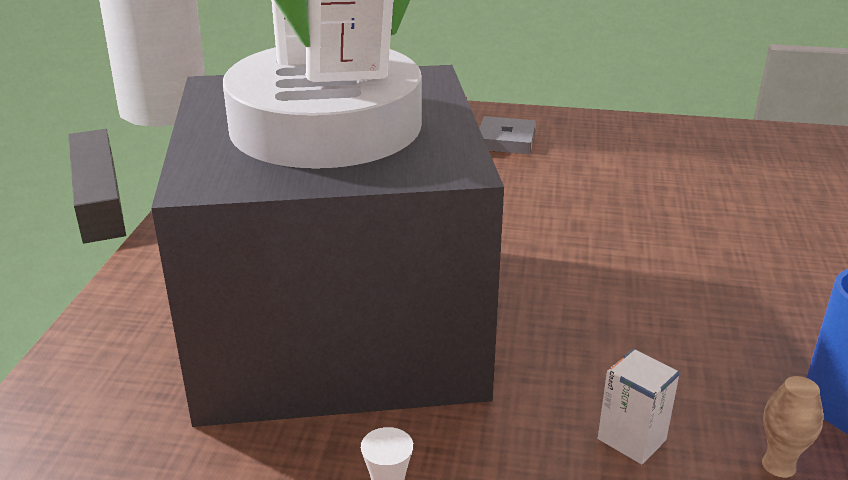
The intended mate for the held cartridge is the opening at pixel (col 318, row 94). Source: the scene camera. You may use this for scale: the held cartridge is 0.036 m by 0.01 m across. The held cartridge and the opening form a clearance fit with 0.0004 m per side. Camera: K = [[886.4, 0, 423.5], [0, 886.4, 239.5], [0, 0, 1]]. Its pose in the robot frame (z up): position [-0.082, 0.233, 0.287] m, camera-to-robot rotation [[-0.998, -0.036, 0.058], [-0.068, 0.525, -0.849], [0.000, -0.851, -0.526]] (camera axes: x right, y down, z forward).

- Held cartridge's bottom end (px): (347, 76)
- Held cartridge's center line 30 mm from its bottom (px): (349, 12)
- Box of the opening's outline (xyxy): [274, 88, 361, 100]
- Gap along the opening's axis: 3.1 mm
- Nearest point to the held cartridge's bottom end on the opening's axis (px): (317, 87)
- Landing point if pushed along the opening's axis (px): (347, 82)
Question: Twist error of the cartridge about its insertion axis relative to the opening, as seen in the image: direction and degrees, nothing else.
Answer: counterclockwise 8°
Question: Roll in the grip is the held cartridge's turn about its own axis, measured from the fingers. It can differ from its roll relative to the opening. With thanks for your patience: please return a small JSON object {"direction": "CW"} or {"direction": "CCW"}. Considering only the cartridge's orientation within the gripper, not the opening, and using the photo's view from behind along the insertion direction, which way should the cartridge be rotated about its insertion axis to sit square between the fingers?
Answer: {"direction": "CCW"}
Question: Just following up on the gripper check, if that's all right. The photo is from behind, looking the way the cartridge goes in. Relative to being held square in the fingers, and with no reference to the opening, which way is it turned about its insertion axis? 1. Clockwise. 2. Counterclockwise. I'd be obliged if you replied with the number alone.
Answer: 1
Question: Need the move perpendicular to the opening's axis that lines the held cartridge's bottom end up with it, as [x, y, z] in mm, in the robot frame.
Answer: [10.6, 13.9, 0.0]
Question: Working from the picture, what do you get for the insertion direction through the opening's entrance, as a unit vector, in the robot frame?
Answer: [0.00, 0.00, -1.00]
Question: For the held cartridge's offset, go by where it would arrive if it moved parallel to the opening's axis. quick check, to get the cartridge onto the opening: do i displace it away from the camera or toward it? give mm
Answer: toward the camera, 11.8 mm
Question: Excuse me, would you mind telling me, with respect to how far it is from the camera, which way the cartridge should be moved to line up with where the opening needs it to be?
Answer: Nearer the camera
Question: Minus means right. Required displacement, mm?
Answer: 12.8 mm
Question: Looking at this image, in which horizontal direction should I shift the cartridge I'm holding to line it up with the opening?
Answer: To the left.
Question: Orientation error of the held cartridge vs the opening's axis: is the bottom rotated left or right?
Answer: Left
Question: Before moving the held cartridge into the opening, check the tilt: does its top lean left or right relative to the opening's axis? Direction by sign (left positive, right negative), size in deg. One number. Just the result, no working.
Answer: -4
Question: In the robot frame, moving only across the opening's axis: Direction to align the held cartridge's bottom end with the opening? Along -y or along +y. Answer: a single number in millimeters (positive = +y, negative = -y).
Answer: 13.9
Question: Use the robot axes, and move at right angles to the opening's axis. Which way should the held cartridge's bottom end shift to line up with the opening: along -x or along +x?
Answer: +x
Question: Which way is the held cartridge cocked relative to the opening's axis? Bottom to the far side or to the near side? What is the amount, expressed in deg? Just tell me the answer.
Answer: Far side, 8°
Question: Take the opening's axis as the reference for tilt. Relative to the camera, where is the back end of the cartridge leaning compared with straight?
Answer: Toward the camera
